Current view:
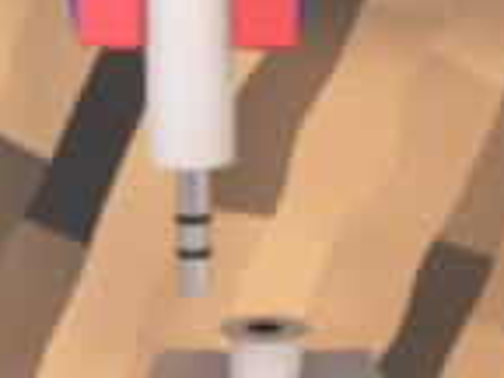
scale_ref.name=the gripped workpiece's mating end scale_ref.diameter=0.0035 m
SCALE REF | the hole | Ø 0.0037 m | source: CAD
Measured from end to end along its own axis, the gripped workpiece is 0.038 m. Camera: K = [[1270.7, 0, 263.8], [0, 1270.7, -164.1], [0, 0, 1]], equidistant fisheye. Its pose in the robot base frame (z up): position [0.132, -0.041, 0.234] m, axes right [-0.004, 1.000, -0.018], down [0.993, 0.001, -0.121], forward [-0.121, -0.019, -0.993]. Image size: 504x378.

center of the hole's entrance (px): (264, 328)
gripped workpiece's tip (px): (195, 293)
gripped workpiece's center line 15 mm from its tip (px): (191, 149)
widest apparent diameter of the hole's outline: 38 px
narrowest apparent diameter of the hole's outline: 11 px
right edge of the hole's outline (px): (283, 328)
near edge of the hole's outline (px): (265, 333)
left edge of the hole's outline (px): (245, 328)
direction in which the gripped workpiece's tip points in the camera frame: [0.01, 1.00, -0.03]
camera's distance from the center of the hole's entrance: 12.8 cm
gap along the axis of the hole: 3.1 mm
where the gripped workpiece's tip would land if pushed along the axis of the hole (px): (195, 322)
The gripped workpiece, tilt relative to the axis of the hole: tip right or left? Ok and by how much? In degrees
1° right
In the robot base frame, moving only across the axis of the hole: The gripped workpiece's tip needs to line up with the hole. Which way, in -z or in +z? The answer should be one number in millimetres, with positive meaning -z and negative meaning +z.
-1.5
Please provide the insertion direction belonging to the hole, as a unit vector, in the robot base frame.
[1.00, 0.00, -0.04]
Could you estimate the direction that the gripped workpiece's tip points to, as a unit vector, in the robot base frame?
[1.00, 0.01, -0.09]
